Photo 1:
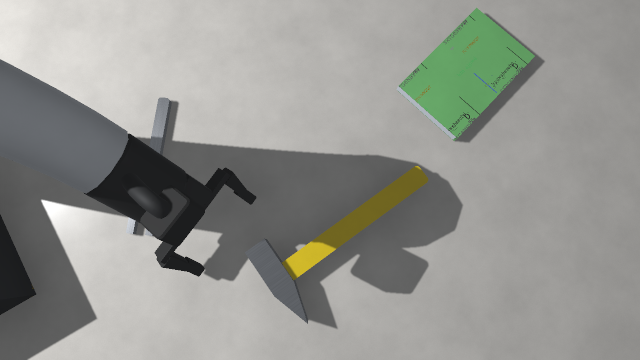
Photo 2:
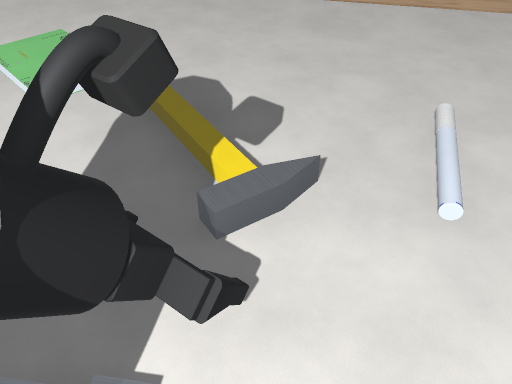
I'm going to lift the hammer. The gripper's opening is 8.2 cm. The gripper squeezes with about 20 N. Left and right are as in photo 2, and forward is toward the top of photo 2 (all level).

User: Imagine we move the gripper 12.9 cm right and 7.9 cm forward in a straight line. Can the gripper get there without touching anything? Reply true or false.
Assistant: false
